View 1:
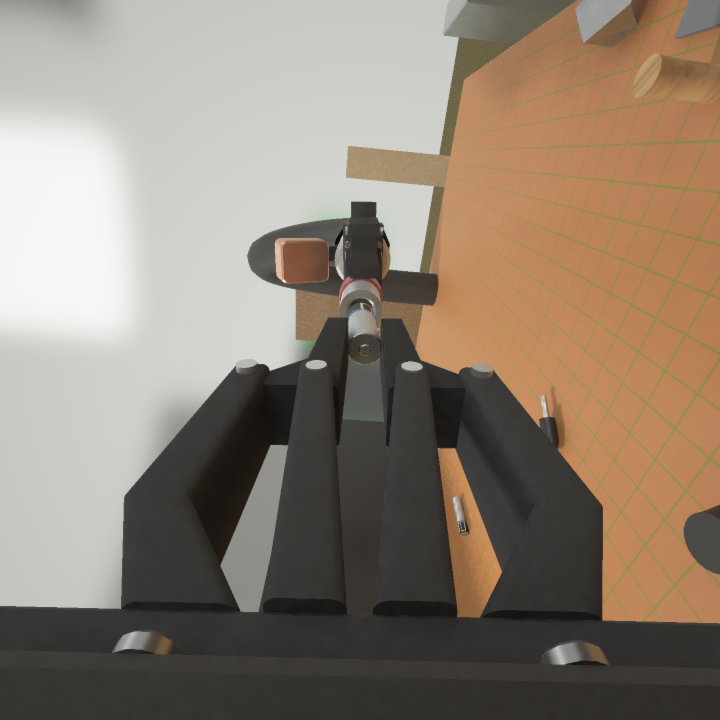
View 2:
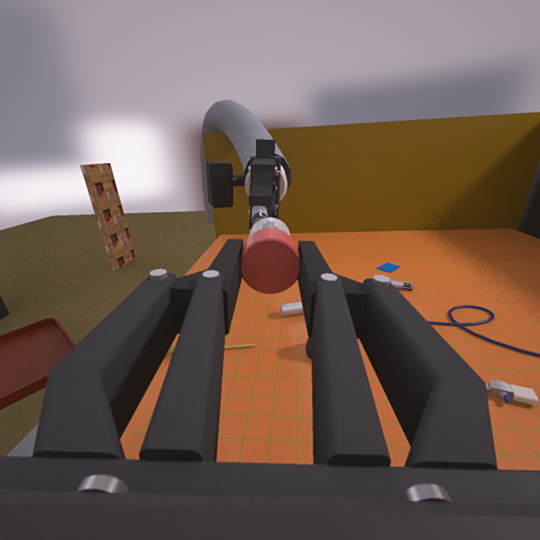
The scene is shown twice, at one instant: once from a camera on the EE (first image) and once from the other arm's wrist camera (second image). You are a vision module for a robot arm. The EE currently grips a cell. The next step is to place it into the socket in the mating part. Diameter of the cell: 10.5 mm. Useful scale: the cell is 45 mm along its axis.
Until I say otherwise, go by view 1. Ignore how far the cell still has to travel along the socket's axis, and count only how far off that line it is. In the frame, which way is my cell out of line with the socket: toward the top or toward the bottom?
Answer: top
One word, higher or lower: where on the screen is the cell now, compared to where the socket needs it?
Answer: higher
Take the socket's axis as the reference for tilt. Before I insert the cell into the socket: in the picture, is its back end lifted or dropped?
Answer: Lifted
